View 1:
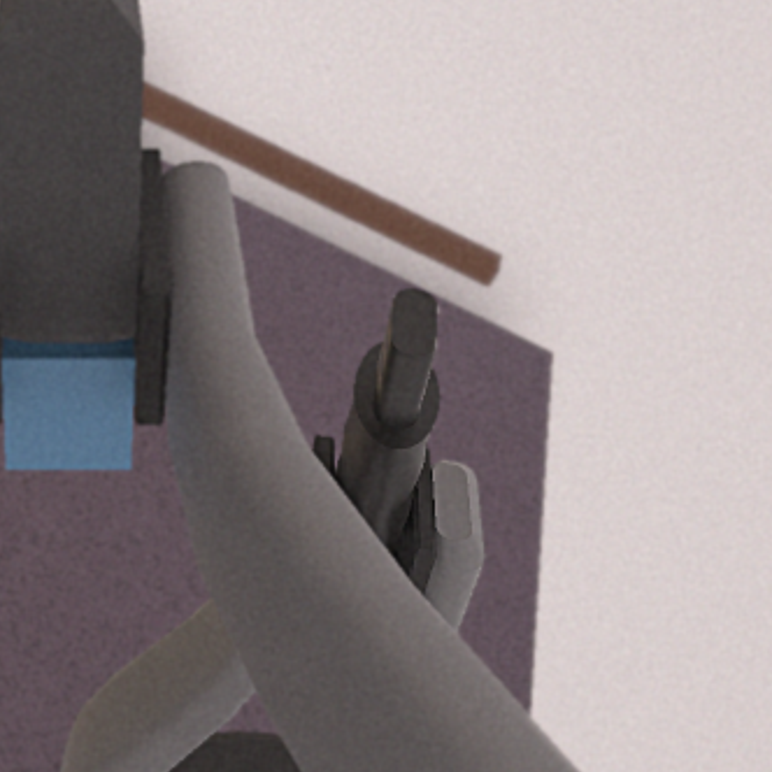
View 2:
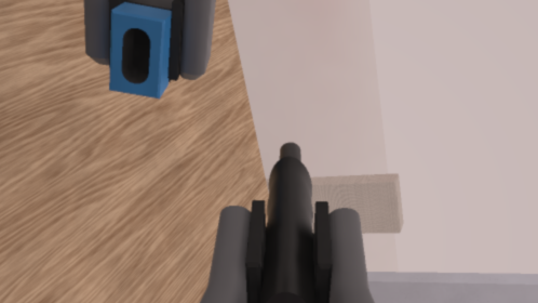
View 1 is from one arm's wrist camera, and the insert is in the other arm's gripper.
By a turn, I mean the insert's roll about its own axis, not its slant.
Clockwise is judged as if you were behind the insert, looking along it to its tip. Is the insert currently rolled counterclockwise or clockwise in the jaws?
Counterclockwise
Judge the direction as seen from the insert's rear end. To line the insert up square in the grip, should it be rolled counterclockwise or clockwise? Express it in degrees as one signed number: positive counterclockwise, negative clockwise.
-4
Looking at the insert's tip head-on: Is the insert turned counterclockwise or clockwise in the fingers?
Clockwise
